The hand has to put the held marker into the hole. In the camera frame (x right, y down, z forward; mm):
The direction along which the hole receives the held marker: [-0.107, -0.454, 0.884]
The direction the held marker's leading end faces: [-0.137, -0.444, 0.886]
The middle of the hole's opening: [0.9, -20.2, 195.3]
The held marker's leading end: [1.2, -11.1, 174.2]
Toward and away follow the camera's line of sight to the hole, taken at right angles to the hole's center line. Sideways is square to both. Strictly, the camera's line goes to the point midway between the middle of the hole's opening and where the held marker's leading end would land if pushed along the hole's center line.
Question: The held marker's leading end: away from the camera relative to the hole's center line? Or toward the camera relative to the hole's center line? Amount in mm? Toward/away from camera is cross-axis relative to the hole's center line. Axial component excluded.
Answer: 2 mm toward
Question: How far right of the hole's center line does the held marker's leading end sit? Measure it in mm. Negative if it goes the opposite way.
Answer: -2
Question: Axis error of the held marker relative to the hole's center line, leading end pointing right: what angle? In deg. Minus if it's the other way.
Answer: -1.8
